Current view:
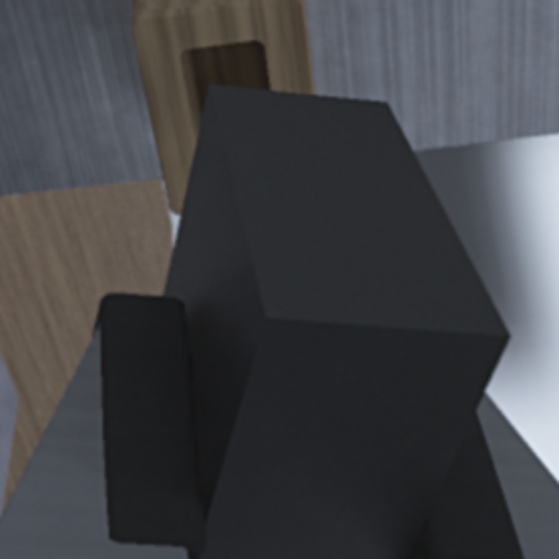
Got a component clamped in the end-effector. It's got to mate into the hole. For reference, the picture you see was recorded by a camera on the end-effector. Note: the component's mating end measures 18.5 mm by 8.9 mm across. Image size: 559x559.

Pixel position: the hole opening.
[232, 115]

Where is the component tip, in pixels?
[228, 178]

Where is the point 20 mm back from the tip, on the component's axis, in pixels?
[261, 315]

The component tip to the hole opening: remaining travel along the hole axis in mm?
9.5 mm

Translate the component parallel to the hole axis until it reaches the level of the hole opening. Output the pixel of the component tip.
[225, 127]

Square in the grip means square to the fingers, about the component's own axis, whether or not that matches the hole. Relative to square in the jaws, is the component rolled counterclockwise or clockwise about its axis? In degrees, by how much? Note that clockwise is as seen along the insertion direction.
0 degrees

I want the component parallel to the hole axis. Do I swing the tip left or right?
Right

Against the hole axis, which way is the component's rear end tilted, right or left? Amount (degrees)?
6 degrees right

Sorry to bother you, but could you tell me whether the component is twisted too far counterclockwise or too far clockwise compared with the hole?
Clockwise

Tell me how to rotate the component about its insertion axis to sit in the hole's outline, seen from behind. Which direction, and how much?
Counterclockwise, 19 degrees

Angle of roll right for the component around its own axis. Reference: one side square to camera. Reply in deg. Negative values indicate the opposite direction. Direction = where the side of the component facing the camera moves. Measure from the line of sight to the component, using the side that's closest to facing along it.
22

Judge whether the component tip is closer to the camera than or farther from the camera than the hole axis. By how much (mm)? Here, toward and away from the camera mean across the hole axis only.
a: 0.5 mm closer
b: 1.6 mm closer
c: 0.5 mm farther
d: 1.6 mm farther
d

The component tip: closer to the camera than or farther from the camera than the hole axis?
Farther

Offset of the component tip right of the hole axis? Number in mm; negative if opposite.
-0.8

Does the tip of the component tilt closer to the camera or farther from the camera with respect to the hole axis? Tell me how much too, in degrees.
1 degree farther
